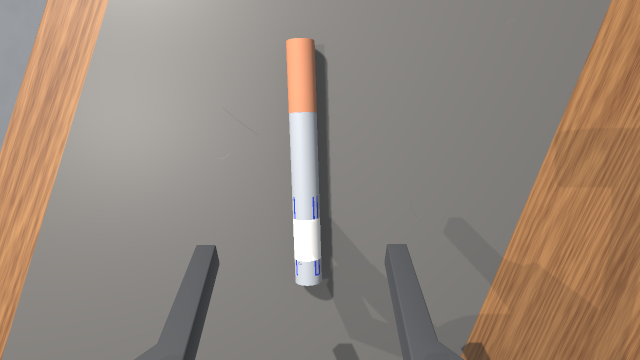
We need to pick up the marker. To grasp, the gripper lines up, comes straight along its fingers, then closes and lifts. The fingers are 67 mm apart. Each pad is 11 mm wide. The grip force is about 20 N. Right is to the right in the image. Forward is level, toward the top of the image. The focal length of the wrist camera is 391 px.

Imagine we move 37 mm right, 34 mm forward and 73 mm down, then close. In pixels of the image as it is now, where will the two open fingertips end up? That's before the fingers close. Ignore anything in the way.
[312, 160] and [428, 160]

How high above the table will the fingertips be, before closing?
11 mm

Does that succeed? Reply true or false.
false

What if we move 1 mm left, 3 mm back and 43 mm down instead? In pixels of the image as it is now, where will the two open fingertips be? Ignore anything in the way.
[236, 234] and [368, 234]

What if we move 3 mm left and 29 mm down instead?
[226, 237] and [368, 236]
